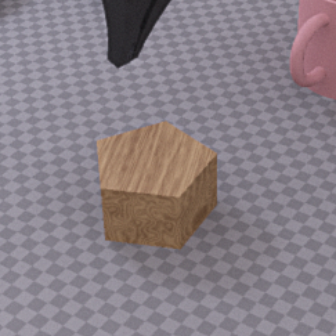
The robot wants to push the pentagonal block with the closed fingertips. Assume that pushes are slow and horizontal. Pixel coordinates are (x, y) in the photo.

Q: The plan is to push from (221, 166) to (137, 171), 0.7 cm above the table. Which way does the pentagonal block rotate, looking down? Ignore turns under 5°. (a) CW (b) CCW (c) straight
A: b
